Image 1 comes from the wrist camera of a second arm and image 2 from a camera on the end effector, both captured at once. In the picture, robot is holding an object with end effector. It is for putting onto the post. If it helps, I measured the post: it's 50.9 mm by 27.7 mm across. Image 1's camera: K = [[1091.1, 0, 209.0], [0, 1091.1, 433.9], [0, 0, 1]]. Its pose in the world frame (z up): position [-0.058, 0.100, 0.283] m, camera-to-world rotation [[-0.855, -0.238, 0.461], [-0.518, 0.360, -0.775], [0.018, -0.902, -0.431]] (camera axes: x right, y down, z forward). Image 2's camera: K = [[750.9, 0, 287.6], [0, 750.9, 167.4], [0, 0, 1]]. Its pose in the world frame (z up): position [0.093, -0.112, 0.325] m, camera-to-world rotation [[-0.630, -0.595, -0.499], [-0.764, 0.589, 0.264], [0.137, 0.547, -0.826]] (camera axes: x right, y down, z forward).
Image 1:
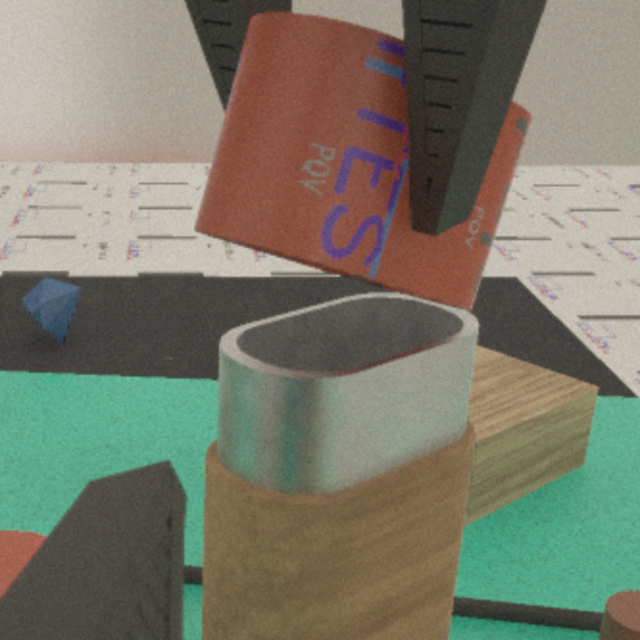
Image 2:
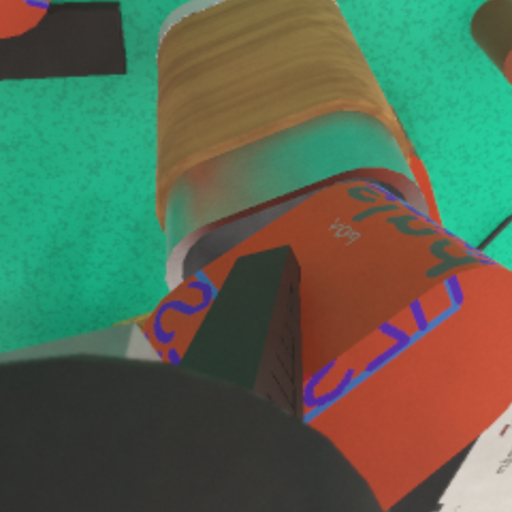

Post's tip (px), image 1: (352, 331)
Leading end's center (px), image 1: (337, 272)
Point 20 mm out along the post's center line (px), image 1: (361, 217)
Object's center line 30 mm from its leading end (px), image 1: (390, 94)
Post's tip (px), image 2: (298, 252)
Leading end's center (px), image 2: (283, 302)
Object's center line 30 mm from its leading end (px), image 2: (377, 404)
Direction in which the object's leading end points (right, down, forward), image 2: [-0.45, -0.34, 0.83]
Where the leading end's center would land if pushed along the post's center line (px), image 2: (275, 260)
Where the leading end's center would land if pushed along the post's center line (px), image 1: (332, 336)
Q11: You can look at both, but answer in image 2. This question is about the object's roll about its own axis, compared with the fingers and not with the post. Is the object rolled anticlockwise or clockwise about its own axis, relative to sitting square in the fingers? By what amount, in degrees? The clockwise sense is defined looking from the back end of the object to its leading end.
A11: Clockwise, 0.5 degrees
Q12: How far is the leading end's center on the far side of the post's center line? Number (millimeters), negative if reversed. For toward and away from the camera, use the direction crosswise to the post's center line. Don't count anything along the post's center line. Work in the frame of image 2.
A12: 0.7
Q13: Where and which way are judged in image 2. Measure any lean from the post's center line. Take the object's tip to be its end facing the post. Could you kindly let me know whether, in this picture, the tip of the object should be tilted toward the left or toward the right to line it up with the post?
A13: The tip should be tilted toward the right.
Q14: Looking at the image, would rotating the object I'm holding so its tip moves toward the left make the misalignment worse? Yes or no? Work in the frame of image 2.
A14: Yes
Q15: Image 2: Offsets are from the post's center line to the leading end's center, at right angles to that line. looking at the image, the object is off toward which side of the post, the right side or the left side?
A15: the left side
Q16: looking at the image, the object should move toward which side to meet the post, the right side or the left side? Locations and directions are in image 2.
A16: the right side
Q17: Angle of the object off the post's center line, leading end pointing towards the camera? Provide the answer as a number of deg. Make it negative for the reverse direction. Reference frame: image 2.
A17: -7.4
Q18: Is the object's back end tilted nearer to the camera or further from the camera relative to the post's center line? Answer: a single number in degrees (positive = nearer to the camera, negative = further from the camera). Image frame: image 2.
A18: 7.4
